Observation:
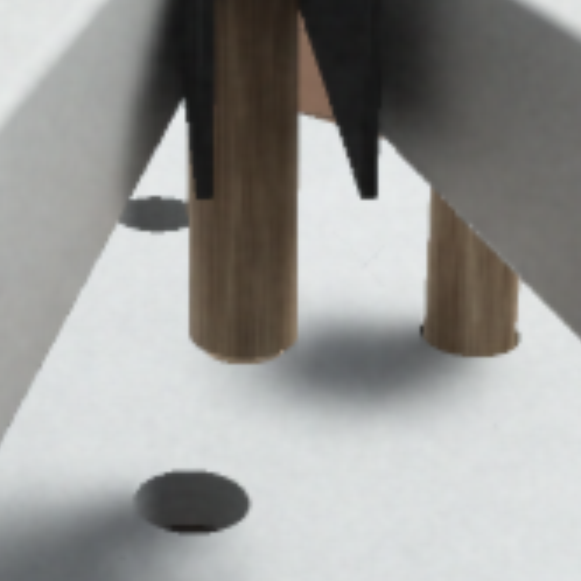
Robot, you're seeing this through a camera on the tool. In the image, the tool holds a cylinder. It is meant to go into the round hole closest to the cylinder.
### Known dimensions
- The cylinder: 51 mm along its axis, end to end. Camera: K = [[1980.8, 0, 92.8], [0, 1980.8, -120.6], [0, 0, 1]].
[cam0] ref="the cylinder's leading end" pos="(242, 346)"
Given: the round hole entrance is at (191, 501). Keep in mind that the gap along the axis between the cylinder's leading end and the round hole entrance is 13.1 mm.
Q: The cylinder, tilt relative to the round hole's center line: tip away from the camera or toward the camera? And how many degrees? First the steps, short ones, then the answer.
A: If it were straight, the cylinder would be seen about 63° from end-on
It's seen about 64° from end-on
Its rear end leans 64 - 63 = 1° away from the camera, so its tip points toward the camera
So: 1 degree toward
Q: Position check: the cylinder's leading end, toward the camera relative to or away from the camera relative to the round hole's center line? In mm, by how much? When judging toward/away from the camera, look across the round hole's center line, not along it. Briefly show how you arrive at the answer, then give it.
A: Tip at (242, 346), round hole at (191, 501)
Gap along the axis ≈ 13.1 mm
Pushed straight in, it lands at (240, 491)
Its miss has a component of 11.8 px away from the camera
Scale that way ≈ 6.66 px/mm
Offset = 11.8 / 6.66 = 1.8 mm
So: 1.8 mm away
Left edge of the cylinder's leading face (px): (202, 345)
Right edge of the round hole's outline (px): (250, 503)
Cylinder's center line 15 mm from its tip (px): (243, 171)
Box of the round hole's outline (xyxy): [134, 470, 250, 533]
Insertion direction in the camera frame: [0.00, 0.97, 0.25]
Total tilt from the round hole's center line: 2 degrees
